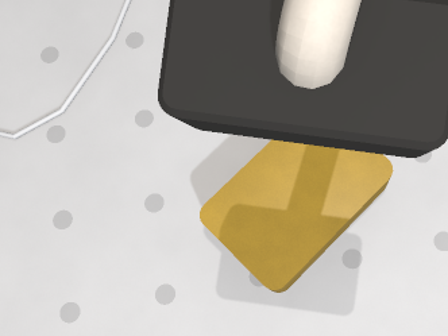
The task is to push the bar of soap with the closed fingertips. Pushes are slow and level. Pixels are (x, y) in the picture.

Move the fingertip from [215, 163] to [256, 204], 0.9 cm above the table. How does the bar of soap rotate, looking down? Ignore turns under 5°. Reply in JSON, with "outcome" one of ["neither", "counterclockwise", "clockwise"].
{"outcome": "counterclockwise"}
